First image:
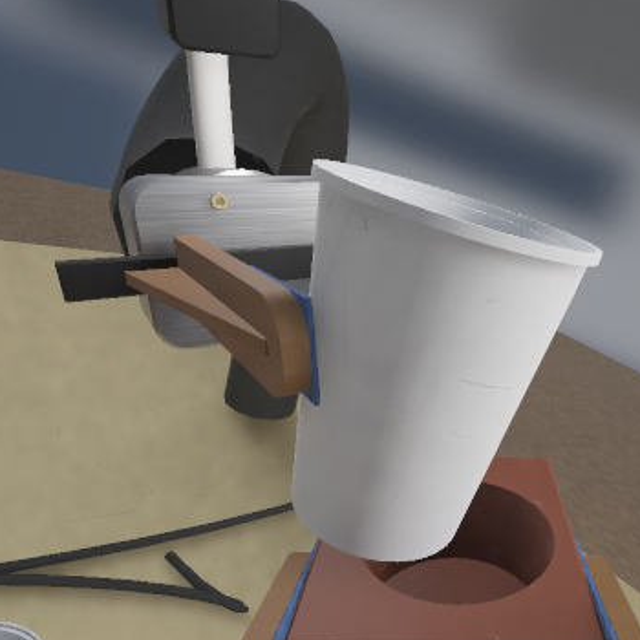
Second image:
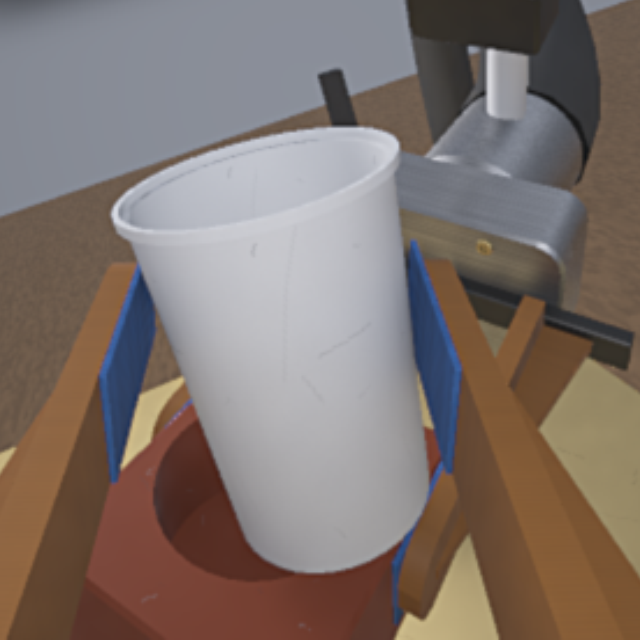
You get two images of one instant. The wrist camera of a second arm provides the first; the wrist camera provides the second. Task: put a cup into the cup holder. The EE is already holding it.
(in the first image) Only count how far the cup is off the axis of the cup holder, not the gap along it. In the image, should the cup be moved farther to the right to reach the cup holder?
Yes
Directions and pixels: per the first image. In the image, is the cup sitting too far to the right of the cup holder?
No
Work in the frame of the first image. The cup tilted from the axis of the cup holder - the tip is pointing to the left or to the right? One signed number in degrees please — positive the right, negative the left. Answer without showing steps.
-15.5
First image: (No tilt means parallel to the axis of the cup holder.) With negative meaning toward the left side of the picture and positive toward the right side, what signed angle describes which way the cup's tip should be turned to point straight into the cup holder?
+15.5°
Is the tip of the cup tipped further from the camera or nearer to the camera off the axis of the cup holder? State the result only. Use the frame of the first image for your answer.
further
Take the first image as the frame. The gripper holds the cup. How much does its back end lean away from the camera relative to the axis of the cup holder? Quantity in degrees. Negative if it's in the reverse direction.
-1.6
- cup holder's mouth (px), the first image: [456, 532]
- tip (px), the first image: [377, 501]
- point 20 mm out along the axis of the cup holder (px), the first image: [458, 458]
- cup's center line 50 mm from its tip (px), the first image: [436, 295]
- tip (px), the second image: [333, 488]
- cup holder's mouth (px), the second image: [260, 477]
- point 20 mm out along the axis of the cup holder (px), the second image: [258, 402]
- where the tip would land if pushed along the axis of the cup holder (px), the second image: [332, 519]
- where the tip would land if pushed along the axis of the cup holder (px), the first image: [378, 530]
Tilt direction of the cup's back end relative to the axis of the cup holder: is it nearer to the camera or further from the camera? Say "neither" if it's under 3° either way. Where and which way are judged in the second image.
further
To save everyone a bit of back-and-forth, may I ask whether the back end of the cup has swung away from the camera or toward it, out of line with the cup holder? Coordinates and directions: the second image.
Away
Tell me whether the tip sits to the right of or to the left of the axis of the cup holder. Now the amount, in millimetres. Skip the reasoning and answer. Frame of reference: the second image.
right, 15 mm
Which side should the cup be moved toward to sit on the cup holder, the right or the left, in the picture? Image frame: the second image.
left
